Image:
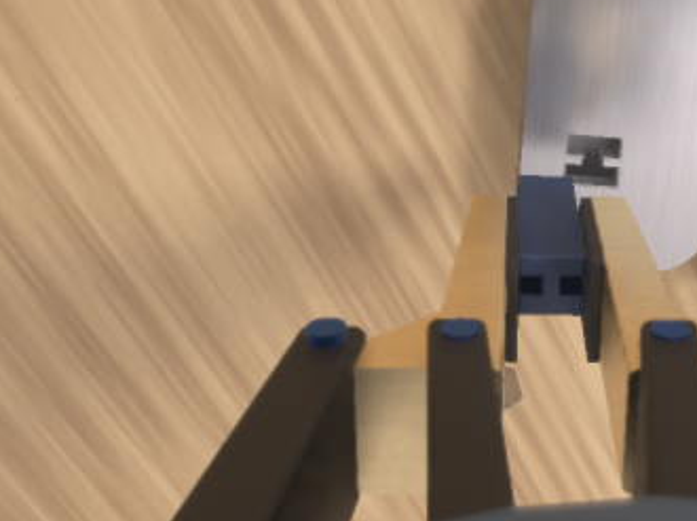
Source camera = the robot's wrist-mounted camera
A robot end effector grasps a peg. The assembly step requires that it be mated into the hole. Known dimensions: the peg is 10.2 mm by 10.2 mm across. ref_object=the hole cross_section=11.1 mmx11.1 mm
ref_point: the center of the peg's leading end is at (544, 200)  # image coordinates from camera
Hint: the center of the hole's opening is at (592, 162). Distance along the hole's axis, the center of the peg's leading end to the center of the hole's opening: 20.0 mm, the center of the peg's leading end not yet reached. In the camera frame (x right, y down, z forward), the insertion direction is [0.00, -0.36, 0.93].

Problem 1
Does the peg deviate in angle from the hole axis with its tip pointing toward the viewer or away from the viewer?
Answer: Away

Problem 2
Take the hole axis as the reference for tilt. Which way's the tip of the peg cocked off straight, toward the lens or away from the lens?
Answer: Away

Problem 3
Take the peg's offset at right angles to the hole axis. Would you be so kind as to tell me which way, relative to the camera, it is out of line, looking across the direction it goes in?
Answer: Toward the camera

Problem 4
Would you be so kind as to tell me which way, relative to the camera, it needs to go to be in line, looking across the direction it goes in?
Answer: Away from the camera

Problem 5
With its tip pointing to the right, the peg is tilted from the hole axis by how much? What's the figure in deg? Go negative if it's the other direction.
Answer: -2
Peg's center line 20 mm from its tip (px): (547, 241)
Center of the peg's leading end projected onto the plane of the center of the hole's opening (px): (545, 159)
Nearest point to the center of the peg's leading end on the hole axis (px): (596, 203)
